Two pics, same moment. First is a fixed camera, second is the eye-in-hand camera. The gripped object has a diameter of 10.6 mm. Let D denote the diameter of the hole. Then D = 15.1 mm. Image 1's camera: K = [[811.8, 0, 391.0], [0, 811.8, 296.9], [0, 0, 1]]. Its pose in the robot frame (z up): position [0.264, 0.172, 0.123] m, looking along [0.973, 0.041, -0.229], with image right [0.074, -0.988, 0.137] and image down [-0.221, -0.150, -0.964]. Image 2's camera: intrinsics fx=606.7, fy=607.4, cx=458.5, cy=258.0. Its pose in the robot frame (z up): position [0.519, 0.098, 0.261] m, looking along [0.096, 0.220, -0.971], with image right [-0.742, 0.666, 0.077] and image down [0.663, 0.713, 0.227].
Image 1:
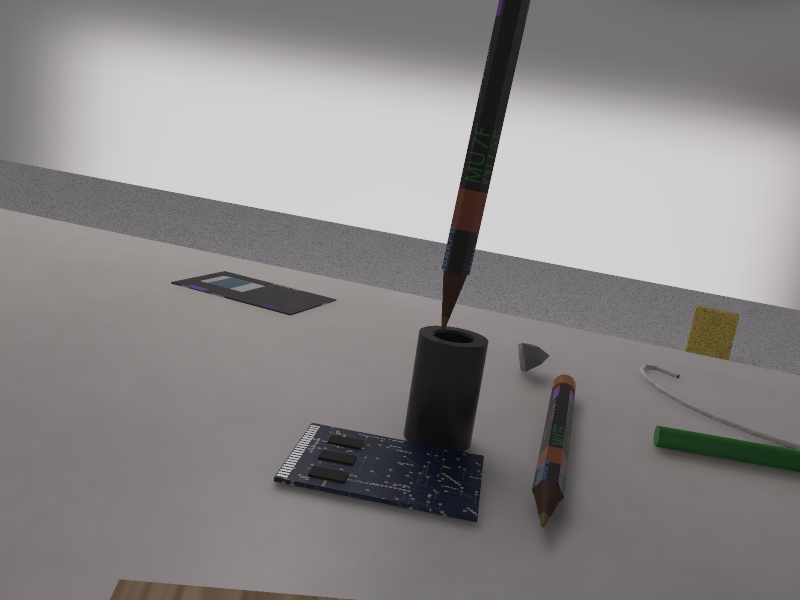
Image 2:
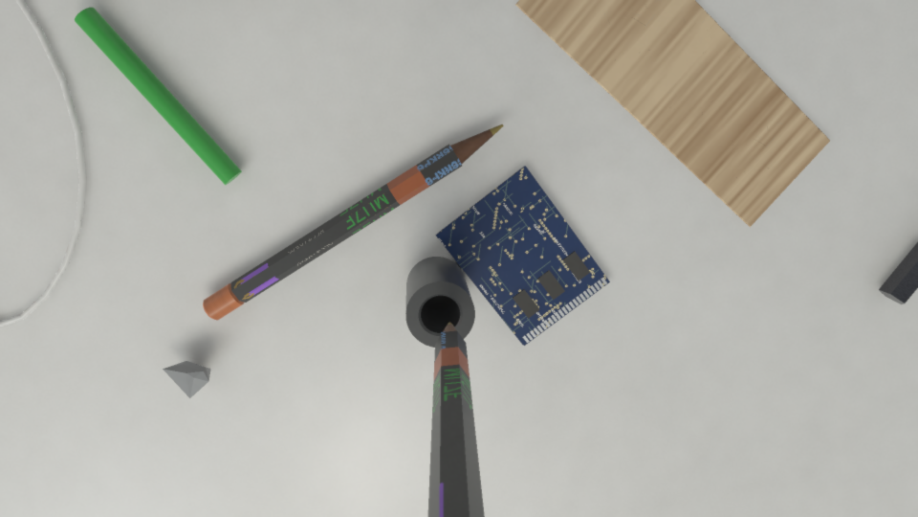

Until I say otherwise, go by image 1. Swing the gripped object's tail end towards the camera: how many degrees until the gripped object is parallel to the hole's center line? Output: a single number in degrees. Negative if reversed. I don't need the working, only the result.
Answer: +1
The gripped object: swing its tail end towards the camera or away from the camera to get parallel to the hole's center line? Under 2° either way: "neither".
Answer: neither
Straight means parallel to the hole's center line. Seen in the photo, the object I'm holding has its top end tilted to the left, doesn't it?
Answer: No
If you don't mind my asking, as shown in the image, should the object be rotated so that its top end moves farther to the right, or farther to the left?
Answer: Its top end should move 3° farther to the left.
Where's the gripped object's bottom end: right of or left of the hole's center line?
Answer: Left
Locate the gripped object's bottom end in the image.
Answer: (442,330)
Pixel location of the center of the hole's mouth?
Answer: (453,336)
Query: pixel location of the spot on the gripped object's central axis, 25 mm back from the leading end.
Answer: (456,266)
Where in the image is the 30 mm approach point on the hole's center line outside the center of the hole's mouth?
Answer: (466,258)
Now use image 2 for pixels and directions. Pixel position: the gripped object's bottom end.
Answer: (449,323)
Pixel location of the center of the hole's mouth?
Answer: (440,315)
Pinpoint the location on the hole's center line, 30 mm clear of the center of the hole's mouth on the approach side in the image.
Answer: (444,343)
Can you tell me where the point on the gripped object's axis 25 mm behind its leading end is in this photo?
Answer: (450,346)
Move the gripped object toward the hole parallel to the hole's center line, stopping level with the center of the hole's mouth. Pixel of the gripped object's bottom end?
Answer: (449,322)
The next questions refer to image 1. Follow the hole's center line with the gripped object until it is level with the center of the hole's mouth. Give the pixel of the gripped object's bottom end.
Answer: (442,334)
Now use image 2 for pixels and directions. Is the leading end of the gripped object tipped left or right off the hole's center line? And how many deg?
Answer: 3° right
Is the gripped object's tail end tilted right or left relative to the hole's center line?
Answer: Left
